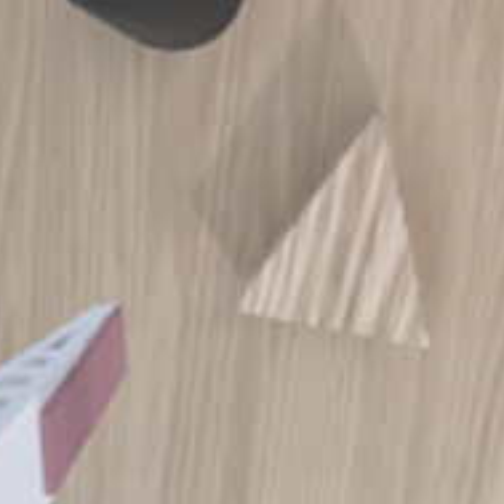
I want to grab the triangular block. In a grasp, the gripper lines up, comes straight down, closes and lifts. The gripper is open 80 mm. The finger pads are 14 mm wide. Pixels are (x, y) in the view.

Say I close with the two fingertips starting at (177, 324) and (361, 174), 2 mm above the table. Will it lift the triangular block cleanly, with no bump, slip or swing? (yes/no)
no
